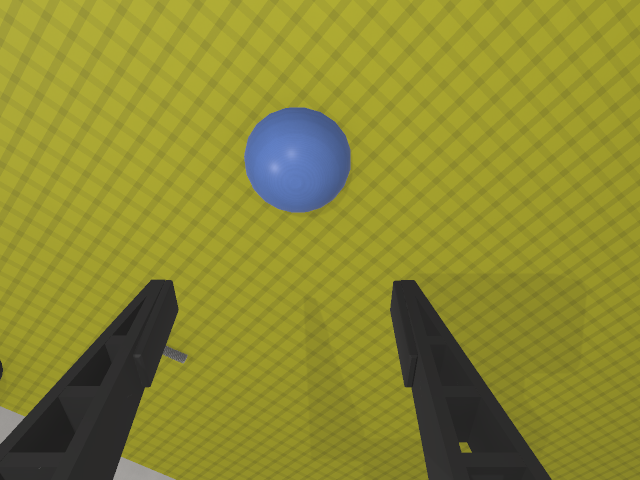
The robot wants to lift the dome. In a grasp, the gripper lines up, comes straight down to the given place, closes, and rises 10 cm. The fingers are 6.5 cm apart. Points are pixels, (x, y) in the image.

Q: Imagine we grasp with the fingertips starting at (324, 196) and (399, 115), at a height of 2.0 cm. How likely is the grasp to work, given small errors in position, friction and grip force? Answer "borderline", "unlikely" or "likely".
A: unlikely
